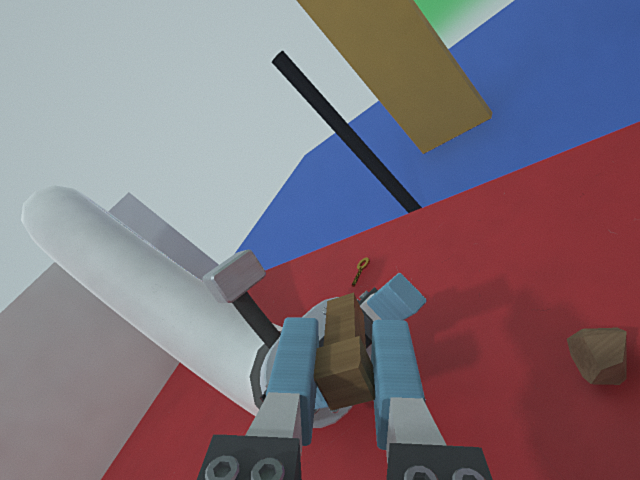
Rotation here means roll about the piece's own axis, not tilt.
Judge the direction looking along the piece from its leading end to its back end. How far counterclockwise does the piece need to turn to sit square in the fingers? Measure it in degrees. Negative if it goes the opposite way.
22
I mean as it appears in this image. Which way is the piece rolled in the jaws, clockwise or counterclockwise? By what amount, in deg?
Counterclockwise, 22°
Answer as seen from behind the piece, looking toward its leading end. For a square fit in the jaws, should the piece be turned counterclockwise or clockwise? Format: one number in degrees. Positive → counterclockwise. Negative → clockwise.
-22
